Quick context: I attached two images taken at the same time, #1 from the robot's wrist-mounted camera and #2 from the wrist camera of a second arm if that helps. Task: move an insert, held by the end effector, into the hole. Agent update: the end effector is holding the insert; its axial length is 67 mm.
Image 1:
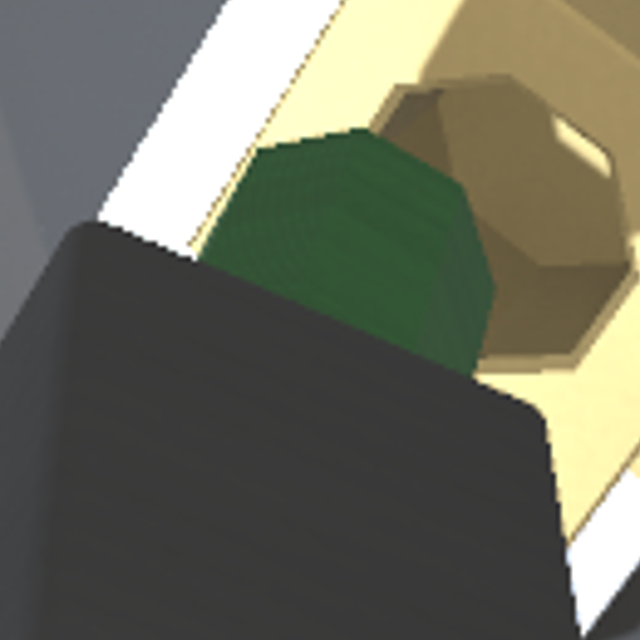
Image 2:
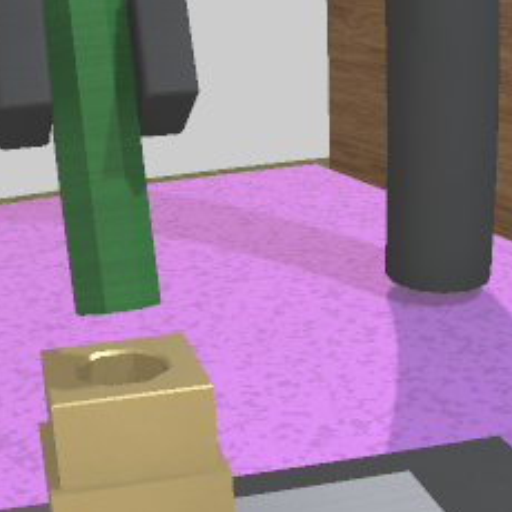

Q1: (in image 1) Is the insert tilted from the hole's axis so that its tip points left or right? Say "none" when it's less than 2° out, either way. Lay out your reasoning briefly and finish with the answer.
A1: Tip at [350, 260]
10 mm back along its center line: [312, 361]
If it were straight, that would be at [271, 336]
The difference has a component of 40.2 px right
At about 18.95 px/mm, that's 40.2 / 18.95 = 2.1 mm
Its back end leans asin(2.1 / 10) = 12° that way, so its tip points left
So: Left

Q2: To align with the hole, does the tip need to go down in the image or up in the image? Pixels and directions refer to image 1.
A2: Down

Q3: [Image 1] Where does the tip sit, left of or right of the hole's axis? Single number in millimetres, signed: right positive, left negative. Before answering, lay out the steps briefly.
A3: Tip at [350, 260], hole at [483, 226]
Gap along the axis ≈ 12.3 mm
Pushed straight in, it lands at [433, 181]
Its miss has a component of 51.5 px left
Scale that way ≈ 16.6 px/mm
Offset = 51.5 / 16.6 = 3.1 mm
So: -3.1

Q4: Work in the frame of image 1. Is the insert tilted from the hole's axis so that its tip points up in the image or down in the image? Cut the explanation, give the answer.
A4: Up

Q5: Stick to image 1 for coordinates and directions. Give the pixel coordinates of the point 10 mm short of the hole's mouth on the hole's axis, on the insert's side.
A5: [420, 293]

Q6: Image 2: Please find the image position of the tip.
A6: [117, 308]

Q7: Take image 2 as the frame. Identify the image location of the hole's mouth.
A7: [121, 366]

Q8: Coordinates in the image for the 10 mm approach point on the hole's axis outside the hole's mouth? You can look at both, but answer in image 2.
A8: [117, 314]

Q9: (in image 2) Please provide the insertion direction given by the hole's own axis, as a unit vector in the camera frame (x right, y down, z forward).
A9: [0.03, 0.92, 0.38]

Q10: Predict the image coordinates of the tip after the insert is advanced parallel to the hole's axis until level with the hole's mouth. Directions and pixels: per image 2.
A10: [123, 373]

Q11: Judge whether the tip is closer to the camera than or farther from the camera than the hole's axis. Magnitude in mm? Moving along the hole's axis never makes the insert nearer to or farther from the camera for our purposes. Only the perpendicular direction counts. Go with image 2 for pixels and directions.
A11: 3.8 mm closer

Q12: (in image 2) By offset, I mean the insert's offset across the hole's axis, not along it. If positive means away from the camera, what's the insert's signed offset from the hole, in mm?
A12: -3.8 mm

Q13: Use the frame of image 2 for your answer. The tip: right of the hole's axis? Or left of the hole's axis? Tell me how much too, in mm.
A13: 0.2 mm right
